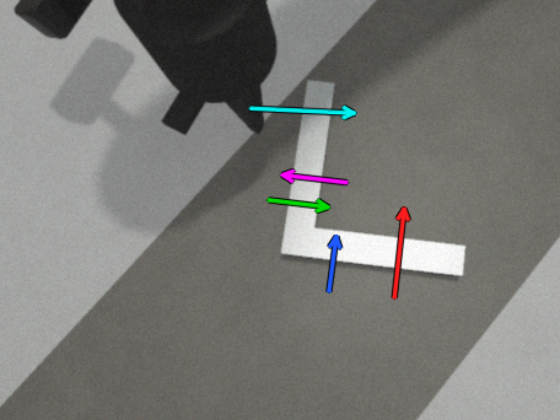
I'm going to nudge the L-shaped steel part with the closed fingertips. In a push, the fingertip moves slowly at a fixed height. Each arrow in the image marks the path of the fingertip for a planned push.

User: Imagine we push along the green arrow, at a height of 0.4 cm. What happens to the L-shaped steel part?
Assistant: It slides along with almost no turn.
